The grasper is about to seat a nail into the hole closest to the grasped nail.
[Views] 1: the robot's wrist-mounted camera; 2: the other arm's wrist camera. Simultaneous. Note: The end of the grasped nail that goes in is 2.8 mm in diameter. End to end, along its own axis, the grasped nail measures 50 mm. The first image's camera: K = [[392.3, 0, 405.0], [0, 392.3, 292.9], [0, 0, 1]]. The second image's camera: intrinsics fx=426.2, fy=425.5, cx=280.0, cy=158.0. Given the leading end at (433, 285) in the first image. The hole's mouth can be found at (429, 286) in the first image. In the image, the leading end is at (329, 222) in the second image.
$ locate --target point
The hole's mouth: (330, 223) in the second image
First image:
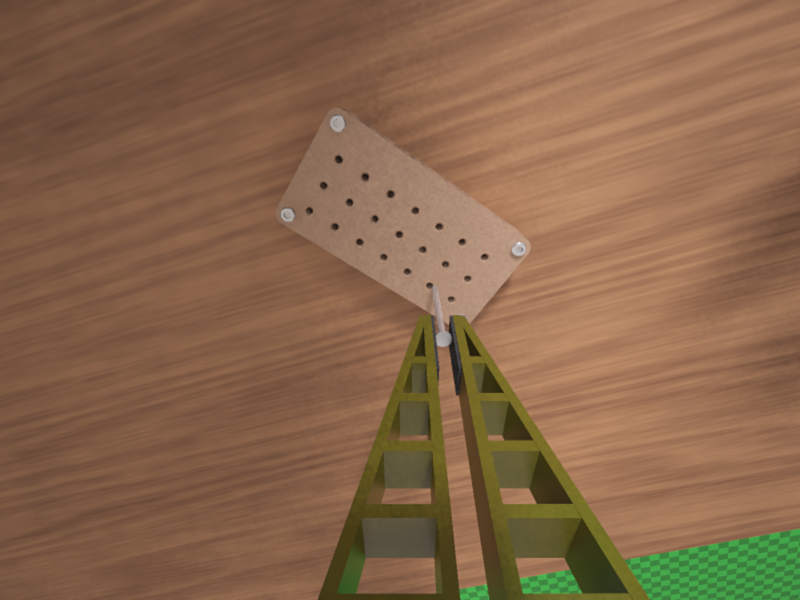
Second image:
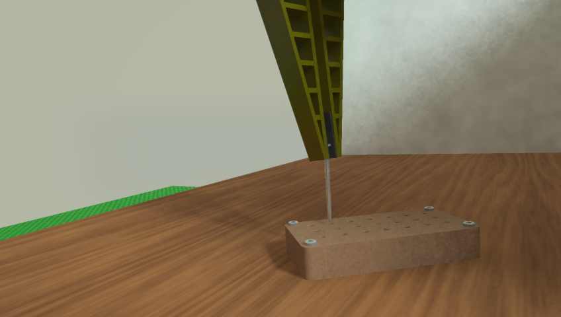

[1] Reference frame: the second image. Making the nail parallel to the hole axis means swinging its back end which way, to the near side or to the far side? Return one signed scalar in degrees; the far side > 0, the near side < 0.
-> 0
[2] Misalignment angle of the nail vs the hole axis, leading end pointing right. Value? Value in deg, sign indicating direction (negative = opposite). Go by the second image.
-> 0
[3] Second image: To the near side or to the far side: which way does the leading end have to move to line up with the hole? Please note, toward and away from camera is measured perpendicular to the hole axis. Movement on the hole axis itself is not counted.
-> Far side
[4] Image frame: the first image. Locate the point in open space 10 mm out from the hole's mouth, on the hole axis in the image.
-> (430, 294)
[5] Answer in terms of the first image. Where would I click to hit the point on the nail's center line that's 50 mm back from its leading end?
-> (443, 339)
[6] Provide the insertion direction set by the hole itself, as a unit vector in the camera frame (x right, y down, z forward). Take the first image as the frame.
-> [0.00, -0.41, 0.91]
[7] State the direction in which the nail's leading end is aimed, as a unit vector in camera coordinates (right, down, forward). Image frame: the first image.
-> [0.00, -0.41, 0.91]
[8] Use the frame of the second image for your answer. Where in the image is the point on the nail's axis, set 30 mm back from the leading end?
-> (327, 176)
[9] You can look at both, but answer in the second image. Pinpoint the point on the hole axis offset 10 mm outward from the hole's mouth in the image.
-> (329, 208)
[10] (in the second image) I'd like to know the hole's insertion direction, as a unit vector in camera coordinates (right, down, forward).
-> [0.06, 0.99, 0.10]
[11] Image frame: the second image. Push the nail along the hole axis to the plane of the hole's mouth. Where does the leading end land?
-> (329, 224)
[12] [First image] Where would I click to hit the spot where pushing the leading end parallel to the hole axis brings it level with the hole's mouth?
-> (433, 284)
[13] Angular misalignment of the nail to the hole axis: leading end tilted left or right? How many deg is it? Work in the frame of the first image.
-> 0°
